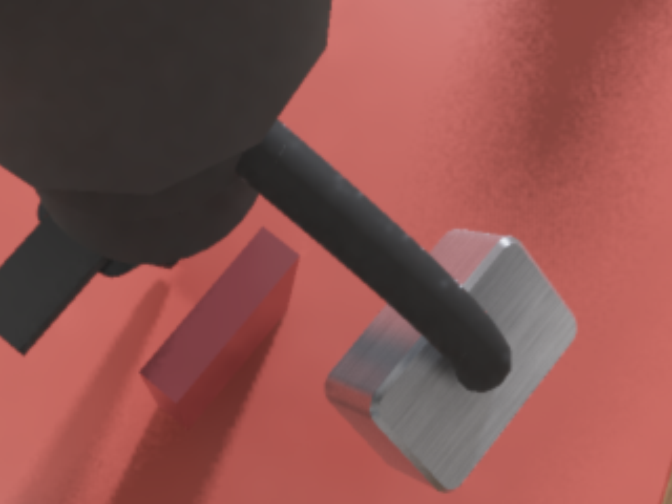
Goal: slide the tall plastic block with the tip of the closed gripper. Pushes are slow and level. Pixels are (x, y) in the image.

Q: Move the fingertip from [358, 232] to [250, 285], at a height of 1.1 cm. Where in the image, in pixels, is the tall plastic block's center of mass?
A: [221, 337]

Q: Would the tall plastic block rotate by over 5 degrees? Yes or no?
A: Yes
